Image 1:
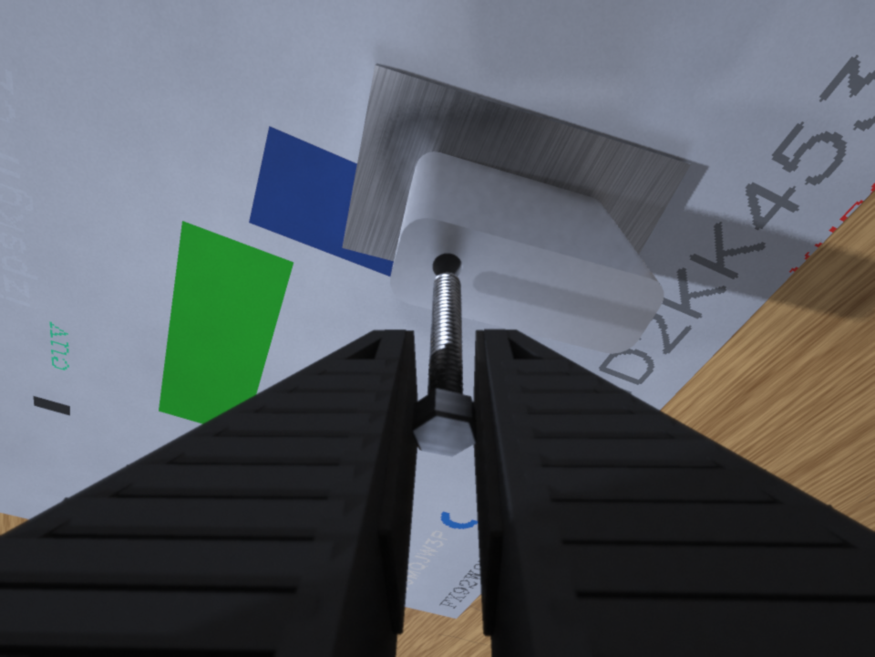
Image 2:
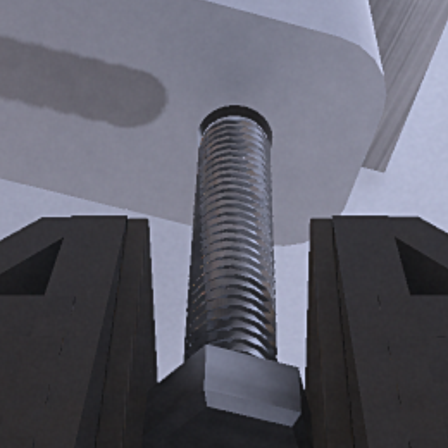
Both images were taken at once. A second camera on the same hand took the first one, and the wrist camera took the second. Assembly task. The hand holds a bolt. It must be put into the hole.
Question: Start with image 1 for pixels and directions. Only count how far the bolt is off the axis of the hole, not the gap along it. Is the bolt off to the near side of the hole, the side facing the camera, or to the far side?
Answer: far
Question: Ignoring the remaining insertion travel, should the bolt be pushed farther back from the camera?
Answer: No.
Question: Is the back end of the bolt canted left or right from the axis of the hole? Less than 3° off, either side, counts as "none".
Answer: none
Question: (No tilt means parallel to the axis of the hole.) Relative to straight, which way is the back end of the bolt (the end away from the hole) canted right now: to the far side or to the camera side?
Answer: Far side
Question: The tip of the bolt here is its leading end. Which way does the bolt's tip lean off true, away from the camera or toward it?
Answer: Toward
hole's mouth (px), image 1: (447, 266)
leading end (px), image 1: (447, 283)
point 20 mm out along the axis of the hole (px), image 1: (446, 329)
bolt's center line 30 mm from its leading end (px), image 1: (445, 411)
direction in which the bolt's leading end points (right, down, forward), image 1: [0.03, -0.62, 0.78]
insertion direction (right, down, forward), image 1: [0.03, -0.57, 0.82]
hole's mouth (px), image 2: (234, 138)
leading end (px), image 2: (234, 146)
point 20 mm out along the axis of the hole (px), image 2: (231, 303)
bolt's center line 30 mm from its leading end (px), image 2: (229, 416)
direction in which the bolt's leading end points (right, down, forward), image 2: [0.02, -0.48, 0.88]
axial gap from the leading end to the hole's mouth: 3.7 mm
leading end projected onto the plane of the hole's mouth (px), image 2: (234, 121)
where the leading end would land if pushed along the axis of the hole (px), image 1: (447, 273)
